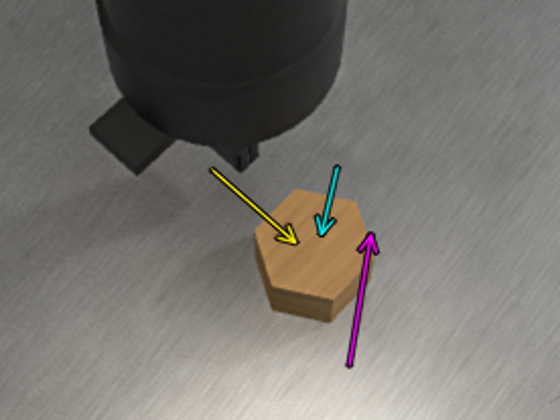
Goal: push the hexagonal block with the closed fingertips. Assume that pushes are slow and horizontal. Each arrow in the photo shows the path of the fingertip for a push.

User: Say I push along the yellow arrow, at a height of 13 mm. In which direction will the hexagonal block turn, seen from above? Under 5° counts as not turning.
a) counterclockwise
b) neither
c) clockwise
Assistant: b
